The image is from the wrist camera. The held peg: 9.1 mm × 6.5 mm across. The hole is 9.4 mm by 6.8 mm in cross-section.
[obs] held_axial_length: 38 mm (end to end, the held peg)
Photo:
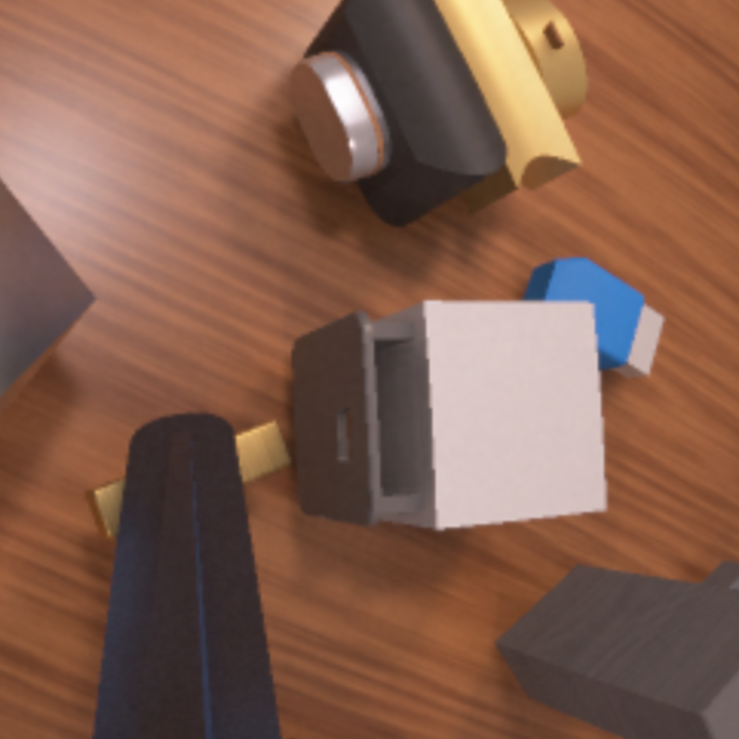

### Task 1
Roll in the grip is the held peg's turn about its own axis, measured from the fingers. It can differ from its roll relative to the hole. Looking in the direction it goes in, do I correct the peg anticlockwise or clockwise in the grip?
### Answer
clockwise
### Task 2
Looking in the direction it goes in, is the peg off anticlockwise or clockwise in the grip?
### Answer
anticlockwise
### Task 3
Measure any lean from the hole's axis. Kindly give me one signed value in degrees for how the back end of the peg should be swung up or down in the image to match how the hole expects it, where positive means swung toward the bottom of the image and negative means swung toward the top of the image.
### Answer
-17°
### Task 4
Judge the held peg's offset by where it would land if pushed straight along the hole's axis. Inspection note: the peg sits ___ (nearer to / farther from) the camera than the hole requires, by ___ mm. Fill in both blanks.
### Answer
Farther from, 11.9 mm
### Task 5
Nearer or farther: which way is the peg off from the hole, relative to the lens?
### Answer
Farther
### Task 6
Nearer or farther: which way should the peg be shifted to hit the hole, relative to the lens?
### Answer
Nearer
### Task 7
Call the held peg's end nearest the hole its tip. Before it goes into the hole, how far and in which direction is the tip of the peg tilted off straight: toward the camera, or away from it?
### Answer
12° away from the camera
